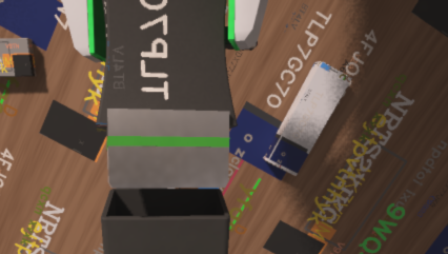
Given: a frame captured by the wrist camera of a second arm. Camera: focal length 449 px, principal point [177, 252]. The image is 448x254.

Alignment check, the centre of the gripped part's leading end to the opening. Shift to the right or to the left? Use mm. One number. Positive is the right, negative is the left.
0.2
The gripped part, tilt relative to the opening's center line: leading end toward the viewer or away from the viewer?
toward
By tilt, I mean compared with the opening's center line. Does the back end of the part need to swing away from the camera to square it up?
No
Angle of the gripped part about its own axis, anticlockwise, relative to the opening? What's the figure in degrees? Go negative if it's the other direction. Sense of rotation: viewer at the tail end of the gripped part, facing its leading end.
8.1
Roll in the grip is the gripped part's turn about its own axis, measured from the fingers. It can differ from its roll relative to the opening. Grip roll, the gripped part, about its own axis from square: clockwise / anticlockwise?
anticlockwise
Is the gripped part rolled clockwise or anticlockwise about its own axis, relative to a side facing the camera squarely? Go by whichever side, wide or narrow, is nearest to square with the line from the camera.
anticlockwise
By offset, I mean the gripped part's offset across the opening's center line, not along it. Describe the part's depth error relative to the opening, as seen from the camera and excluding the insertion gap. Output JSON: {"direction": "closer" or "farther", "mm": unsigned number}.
{"direction": "closer", "mm": 6.2}
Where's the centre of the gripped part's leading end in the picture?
[164, 187]
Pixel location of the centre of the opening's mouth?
[165, 201]
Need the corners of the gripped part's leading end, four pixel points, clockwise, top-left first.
[110, 187], [207, 186], [225, 187], [112, 188]
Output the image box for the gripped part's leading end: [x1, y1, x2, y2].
[110, 186, 225, 188]
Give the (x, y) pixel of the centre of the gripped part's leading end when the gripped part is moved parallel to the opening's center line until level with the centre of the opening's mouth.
[164, 209]
